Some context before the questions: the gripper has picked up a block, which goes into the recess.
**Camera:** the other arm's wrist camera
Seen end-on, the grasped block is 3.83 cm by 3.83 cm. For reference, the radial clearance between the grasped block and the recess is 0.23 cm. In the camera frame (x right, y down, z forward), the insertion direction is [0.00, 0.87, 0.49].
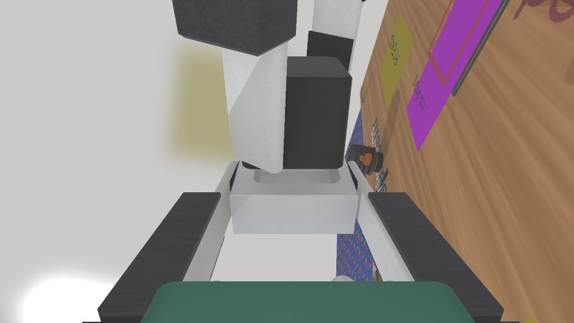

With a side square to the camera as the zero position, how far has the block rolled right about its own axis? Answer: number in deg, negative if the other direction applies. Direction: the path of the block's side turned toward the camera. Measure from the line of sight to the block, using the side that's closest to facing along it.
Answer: 1
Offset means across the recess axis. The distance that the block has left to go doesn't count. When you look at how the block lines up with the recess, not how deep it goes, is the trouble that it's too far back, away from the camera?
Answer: No
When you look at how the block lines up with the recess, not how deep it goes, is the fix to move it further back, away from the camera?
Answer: Yes
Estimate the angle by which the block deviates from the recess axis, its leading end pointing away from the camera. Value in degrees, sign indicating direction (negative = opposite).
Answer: 0
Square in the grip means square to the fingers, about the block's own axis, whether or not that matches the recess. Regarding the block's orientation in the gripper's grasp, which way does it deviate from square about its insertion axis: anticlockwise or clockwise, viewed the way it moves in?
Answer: Anticlockwise
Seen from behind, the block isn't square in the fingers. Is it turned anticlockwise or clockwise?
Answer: anticlockwise
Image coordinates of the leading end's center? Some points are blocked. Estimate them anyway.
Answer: x=291, y=147
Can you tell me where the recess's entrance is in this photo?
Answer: x=296, y=161
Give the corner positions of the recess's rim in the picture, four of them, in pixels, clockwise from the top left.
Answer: x=259, y=144, x=330, y=144, x=342, y=183, x=252, y=183
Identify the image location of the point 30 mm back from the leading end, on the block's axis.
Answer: x=292, y=75
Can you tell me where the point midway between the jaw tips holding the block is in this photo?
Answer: x=296, y=123
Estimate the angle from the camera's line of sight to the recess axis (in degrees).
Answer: 61°
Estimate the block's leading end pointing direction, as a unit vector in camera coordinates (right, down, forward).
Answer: [0.00, 0.87, 0.49]
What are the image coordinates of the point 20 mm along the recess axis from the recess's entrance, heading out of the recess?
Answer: x=296, y=127
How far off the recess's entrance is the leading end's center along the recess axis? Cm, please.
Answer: 2.2 cm
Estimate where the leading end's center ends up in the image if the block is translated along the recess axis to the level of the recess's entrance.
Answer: x=291, y=189
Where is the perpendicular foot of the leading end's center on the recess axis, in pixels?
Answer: x=296, y=124
